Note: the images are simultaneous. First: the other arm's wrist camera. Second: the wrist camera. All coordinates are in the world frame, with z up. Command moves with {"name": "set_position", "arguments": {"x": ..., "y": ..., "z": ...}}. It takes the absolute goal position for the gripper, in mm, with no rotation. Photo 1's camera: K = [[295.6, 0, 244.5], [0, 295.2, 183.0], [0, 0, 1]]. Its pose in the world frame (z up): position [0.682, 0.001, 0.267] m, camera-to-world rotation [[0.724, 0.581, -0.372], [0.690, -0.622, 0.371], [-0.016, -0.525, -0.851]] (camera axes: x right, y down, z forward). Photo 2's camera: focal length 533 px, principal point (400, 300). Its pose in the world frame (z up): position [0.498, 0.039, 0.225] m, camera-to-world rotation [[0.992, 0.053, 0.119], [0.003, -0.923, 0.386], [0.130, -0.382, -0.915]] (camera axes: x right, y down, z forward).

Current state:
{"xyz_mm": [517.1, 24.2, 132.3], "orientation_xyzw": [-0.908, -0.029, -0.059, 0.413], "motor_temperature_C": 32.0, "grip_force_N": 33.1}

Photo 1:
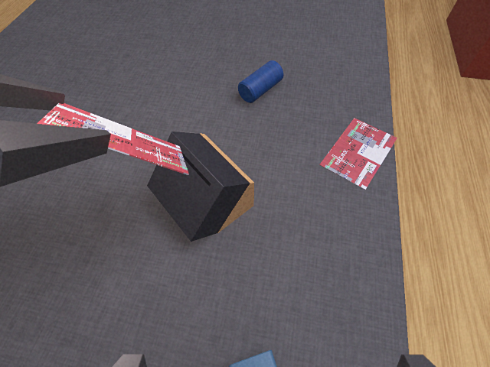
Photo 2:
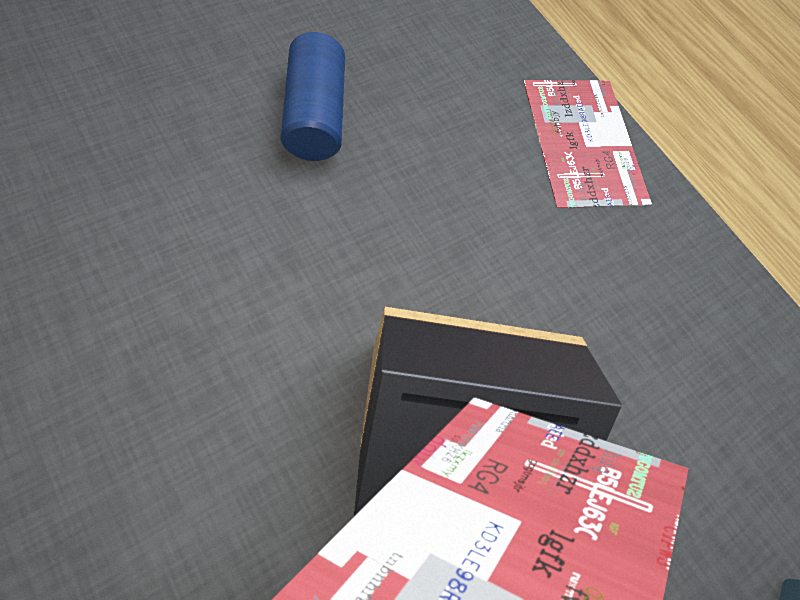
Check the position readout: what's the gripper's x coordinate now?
517.1 mm
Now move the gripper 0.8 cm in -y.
{"name": "set_position", "arguments": {"x": 517.1, "y": 16.2, "z": 132.3}}
